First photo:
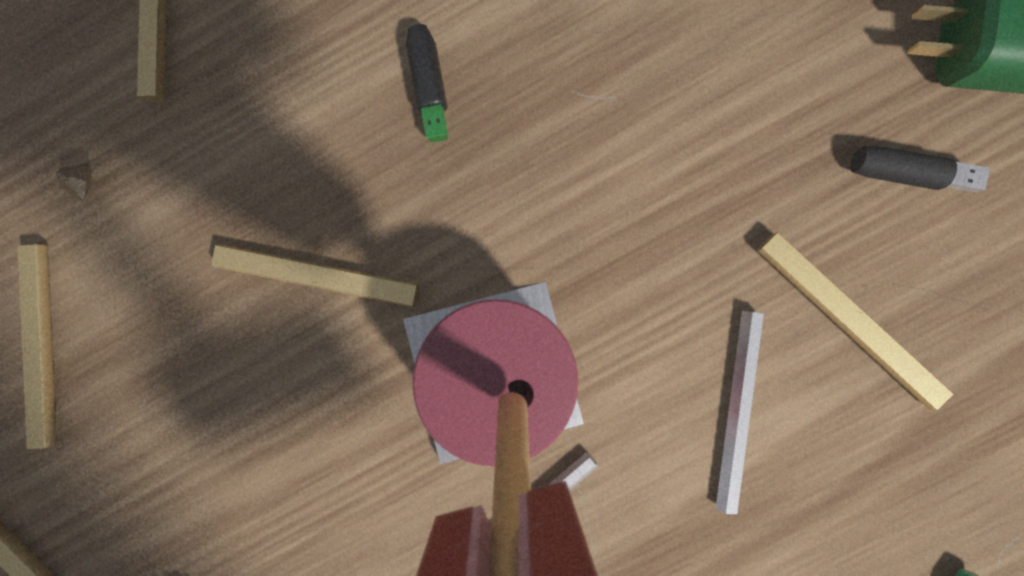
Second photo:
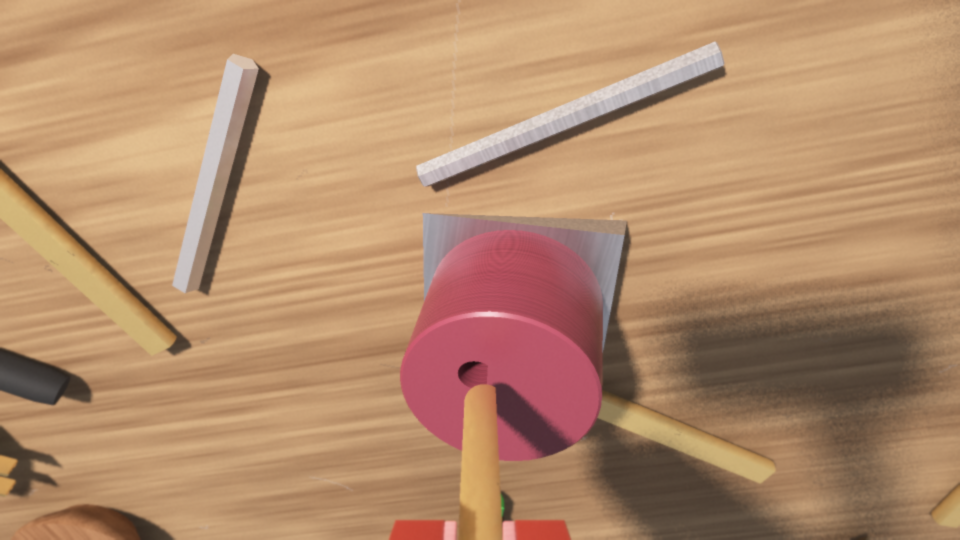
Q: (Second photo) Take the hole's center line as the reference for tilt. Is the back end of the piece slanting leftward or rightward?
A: It slants rightward.

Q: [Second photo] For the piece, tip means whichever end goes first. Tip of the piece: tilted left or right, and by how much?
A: Left by 5.6°

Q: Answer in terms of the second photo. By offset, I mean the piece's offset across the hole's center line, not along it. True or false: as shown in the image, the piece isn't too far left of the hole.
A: True

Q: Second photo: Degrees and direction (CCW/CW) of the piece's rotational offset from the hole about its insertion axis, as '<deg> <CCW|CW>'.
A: 3.4 CCW

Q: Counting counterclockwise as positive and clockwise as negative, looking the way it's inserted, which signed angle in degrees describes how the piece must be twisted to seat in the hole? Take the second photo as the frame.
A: -3.4°

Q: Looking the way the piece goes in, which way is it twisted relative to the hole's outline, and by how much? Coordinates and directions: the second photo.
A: Counterclockwise, 3.4°

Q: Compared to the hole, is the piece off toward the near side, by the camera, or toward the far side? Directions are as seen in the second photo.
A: Toward the near side, 1.8 mm.

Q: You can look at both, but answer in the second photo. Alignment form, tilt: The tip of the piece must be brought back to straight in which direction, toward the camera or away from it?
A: The tip must be brought back 19.2° toward the camera.

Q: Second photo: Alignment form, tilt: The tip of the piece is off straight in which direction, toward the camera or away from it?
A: The tip is off straight by 19.2° away from the camera.
